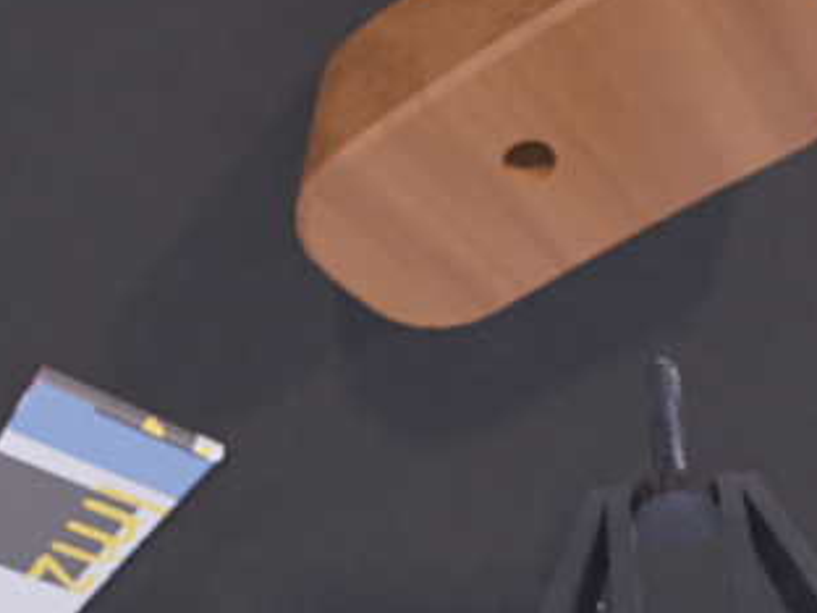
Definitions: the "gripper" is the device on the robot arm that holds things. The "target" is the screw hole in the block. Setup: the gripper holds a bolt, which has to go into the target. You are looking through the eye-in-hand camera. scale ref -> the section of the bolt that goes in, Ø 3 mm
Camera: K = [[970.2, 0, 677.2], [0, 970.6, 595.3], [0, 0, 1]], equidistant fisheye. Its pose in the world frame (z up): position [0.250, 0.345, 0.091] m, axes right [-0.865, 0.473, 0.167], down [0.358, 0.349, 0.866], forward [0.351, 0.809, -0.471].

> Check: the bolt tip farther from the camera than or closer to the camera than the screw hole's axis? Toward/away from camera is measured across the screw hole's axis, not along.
farther
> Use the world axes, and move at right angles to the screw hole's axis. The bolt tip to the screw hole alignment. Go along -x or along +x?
-x
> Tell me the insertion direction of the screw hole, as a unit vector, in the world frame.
[0.00, 0.00, -1.00]
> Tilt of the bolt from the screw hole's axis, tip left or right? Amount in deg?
right, 4 deg
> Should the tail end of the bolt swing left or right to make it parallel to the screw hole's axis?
right
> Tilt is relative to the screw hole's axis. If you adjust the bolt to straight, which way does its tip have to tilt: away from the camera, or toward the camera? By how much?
Toward the camera, 7 degrees
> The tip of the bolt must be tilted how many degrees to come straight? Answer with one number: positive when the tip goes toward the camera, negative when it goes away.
+7°
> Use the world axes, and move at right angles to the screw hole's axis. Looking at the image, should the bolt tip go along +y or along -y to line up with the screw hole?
-y
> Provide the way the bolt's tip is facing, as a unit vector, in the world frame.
[-0.02, 0.14, -0.99]
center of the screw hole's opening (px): [529, 162]
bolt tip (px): [660, 370]
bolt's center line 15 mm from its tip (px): [673, 490]
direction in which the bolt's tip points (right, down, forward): [-0.09, -0.81, 0.57]
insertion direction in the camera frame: [-0.17, -0.87, 0.47]
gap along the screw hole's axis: 7.7 mm
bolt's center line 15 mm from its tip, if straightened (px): [688, 501]
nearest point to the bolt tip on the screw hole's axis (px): [535, 217]
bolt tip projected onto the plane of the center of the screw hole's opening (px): [647, 313]
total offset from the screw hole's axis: 22.1 mm
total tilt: 8 deg
